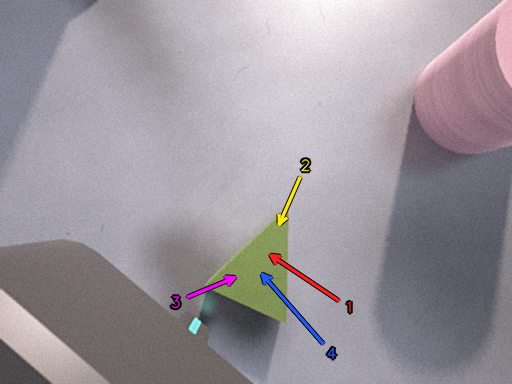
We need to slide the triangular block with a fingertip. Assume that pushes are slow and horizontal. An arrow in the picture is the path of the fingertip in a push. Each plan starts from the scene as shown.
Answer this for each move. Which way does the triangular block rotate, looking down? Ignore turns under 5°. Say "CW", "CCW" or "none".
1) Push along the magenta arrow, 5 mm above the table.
CW
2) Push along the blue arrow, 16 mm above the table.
CW
